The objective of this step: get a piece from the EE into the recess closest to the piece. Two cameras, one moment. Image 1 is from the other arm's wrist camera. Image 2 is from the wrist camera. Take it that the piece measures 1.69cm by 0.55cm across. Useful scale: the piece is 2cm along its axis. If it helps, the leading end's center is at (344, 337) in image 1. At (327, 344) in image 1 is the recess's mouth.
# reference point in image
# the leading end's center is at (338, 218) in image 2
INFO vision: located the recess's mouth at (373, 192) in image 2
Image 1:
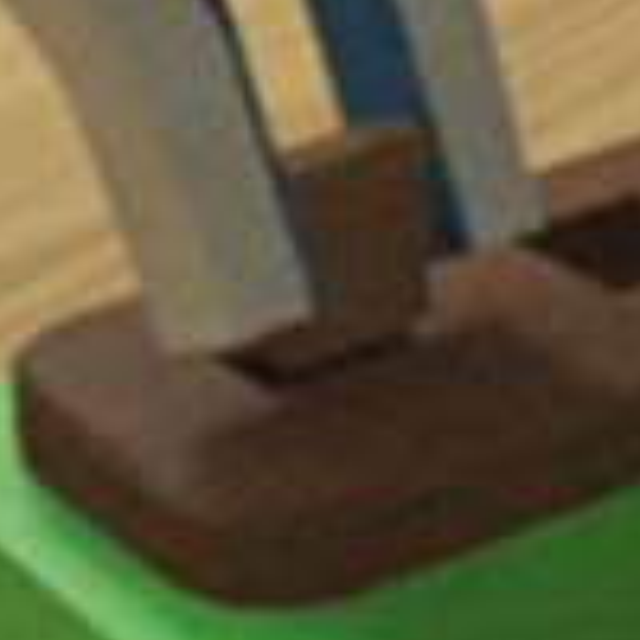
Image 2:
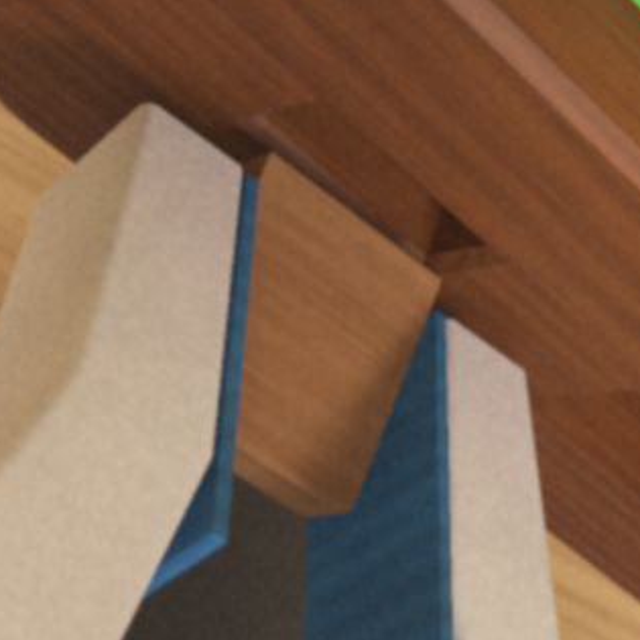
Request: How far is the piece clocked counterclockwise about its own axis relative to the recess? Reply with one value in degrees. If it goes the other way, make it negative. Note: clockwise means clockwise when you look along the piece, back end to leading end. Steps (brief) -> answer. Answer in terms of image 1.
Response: Across its leading end, its midline runs from (279, 364) to (407, 312)
Matched to the recess, that would run from (274, 361) to (412, 315)
So it's rolled about 5° counterclockwise
Final answer: 5
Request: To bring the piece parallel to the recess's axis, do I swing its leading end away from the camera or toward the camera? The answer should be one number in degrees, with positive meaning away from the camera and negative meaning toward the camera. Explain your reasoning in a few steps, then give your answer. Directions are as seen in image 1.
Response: If it were straight, the piece would be seen about 63° from end-on
It's seen about 63° from end-on
Its back end leans 63 - 63 = 0°
Final answer: 0
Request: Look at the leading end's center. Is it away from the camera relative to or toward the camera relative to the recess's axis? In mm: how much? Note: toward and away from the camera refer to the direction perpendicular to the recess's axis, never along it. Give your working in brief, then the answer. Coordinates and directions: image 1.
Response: Image 1: leading end at (344, 337), recess at (327, 344)
Image 2: leading end at (338, 218), recess at (373, 192)
Let g be the gap along the axis, d the offset away from image 1's camera, and s the offset to the right in image 1
s ≈ 1.6 mm
In image 1 it looks 0.5 mm out along the axis: 0.89 g + 0.45 d = 0.5
In image 2 it looks -1.6 mm across the axis (right is positive): 0.94 d + 0.35 s = -1.6
Solving: g = 1.7 mm, d = -2.3 mm
Final answer: Toward, 2.3 mm
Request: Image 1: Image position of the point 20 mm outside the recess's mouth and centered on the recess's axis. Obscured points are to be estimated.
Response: (322, 151)
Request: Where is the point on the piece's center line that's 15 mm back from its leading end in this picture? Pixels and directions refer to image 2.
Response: (263, 396)
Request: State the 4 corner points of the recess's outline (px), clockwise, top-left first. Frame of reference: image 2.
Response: (255, 127), (319, 109), (487, 256), (420, 267)
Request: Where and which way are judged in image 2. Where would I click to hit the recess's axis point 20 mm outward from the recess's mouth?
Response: (272, 435)
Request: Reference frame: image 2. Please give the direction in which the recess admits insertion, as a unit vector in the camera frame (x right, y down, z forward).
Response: [0.38, -0.85, 0.37]
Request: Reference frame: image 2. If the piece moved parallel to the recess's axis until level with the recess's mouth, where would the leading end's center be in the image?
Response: (346, 198)
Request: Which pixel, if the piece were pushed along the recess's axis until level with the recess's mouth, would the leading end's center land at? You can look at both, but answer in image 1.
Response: (344, 354)
